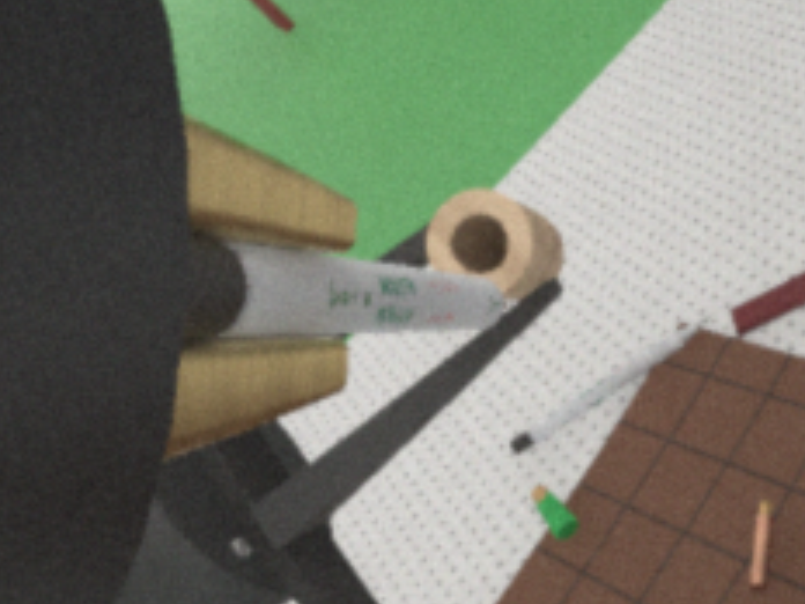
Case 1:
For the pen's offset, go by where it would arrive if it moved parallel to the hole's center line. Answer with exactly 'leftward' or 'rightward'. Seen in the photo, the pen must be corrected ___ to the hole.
leftward
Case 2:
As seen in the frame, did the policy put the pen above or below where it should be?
Below
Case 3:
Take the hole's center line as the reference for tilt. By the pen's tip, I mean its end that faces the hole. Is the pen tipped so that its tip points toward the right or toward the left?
Its tip points toward the right.
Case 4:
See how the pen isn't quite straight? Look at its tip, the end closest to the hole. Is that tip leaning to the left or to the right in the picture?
Right
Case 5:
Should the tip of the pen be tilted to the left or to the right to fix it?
The tip should be tilted to the left.
